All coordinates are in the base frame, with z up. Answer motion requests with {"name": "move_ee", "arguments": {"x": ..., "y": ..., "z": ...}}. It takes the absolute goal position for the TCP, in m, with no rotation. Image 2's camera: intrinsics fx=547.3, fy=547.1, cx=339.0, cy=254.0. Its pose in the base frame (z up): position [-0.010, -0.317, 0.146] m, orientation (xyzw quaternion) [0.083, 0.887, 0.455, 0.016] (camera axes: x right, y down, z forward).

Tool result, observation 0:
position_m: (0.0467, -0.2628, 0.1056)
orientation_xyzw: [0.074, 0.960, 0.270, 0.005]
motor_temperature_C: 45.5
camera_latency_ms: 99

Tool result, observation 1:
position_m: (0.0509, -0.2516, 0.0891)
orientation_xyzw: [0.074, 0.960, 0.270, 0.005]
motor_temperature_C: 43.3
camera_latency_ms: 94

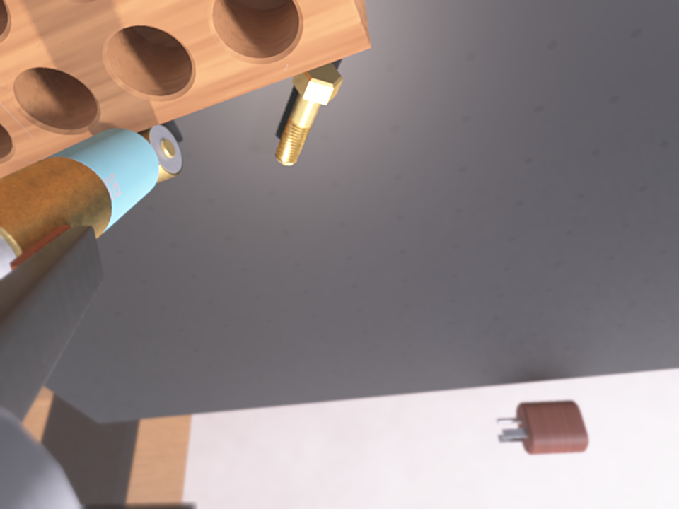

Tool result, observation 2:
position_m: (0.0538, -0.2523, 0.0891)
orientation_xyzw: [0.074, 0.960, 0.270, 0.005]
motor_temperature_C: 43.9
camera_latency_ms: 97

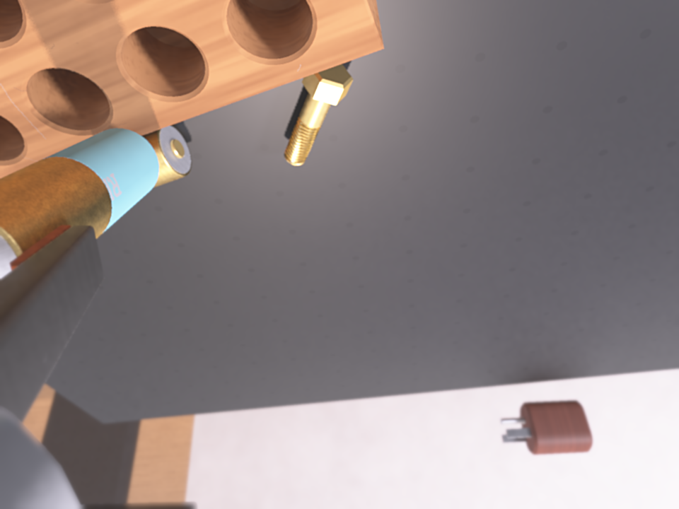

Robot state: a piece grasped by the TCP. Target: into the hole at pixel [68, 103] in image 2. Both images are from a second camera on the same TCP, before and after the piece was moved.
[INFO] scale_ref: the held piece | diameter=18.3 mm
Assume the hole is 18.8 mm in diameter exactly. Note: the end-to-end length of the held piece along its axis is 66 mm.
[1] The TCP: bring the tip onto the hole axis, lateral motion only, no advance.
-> {"name": "move_ee", "arguments": {"x": 0.0623, "y": -0.2670, "z": 0.0891}}
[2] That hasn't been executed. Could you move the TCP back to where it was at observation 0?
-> {"name": "move_ee", "arguments": {"x": 0.0467, "y": -0.2628, "z": 0.1056}}
